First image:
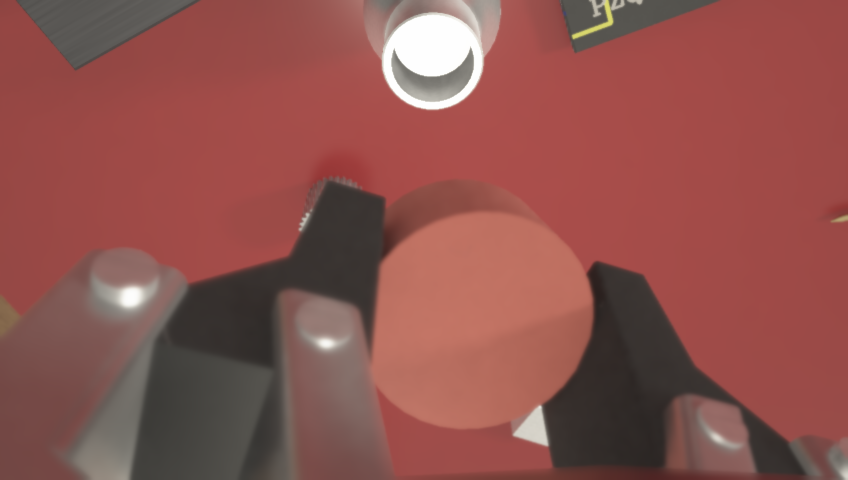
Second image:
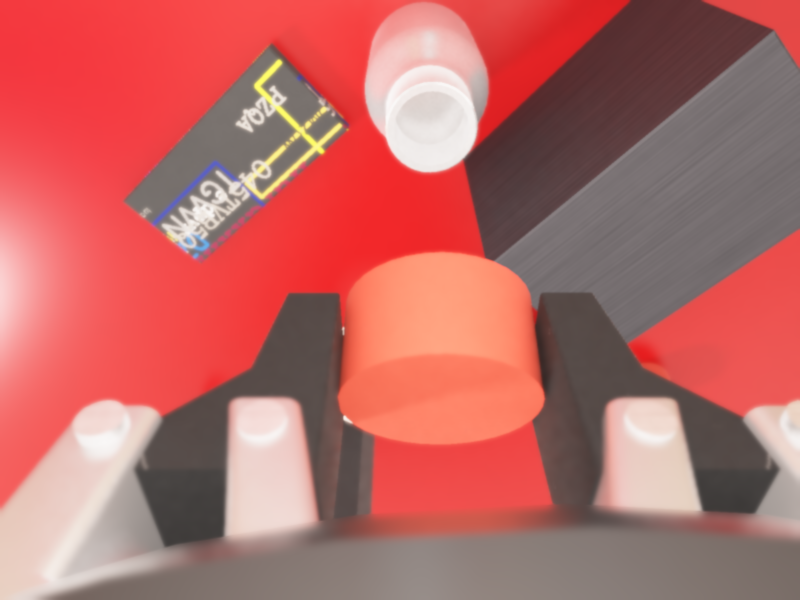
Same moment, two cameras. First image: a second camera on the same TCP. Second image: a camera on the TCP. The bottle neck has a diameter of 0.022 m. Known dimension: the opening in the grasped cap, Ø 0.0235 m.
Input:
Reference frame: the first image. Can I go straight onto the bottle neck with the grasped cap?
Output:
No. Swing the grasped cap's rear end 8 degrees left and 18 degrees to the far side, pivoting on its leading end. Move the grasped cap 2.5 mm left. Then push it straight on.
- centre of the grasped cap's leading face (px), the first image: (455, 276)
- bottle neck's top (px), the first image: (432, 63)
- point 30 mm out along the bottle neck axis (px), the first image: (433, 129)
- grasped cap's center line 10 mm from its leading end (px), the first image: (469, 308)
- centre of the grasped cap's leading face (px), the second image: (437, 309)
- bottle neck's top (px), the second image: (431, 129)
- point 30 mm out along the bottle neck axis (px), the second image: (438, 181)
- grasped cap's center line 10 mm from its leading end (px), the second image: (439, 371)
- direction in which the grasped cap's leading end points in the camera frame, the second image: [0.02, -0.82, 0.58]
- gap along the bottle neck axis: 71.6 mm
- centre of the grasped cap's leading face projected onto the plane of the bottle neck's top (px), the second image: (422, 135)
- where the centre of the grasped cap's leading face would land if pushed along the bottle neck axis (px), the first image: (444, 61)
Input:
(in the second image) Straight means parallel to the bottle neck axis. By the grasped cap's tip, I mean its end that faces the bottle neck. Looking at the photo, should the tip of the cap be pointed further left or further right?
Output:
It should be pointed further left.
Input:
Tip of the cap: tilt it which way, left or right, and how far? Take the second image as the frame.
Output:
3° to the left
